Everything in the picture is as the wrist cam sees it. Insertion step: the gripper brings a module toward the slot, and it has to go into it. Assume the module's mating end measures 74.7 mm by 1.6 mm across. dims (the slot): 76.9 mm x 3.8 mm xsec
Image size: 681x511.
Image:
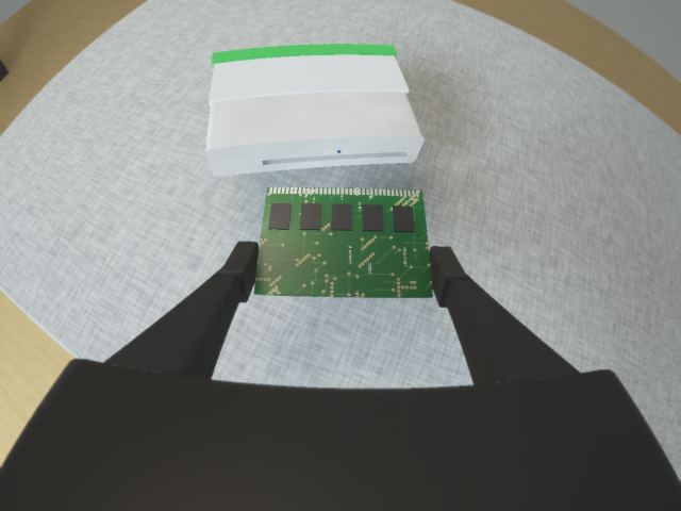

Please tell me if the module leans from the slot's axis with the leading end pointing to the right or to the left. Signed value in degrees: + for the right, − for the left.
9
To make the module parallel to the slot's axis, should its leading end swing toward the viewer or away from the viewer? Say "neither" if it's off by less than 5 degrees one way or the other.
neither
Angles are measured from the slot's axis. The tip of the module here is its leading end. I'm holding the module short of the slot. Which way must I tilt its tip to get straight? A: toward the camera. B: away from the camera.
A
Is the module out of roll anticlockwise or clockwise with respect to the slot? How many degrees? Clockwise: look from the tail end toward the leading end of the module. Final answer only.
Anticlockwise, 5 degrees
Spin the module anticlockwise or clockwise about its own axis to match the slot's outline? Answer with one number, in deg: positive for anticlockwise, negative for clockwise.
-5
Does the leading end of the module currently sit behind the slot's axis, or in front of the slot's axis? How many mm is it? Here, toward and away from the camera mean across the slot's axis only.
In front, 1.5 mm
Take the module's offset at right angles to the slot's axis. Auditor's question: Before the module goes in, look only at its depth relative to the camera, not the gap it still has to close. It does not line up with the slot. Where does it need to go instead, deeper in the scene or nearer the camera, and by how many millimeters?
Deeper in the scene, 1.5 mm
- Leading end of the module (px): (345,188)
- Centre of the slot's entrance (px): (338,157)
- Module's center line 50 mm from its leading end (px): (343,288)
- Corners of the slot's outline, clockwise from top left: (262,160), (410,152), (408,156), (263,165)
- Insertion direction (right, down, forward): [-0.15, -0.91, 0.38]
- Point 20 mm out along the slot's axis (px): (344,189)
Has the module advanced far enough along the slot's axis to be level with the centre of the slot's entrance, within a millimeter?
No
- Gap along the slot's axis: 20.7 mm
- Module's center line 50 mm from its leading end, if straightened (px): (363,288)
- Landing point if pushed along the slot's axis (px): (338,155)
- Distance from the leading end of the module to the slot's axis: 1.6 mm
